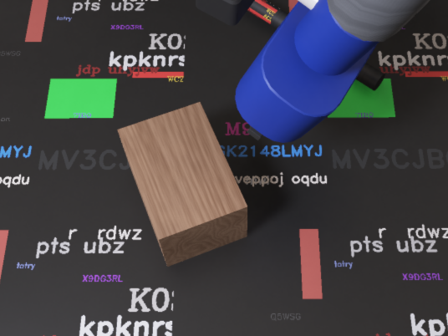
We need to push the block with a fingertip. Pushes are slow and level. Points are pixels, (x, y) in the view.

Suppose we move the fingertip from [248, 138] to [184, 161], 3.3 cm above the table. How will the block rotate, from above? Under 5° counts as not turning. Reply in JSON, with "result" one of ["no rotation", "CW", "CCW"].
{"result": "CCW"}
